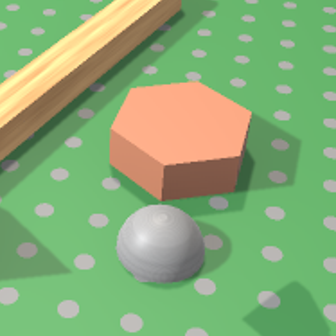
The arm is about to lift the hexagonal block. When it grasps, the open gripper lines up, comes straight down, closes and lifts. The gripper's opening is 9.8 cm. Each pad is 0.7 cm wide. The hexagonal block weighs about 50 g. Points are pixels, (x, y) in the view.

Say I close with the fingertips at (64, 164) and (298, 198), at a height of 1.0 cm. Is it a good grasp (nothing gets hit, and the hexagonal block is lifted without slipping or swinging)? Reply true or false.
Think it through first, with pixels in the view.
Way in: clear.
The fingers overlap it by 1.0 cm from their tips.
They meet a corner or a slope.
That's too steep for friction to hold.
Answer: false
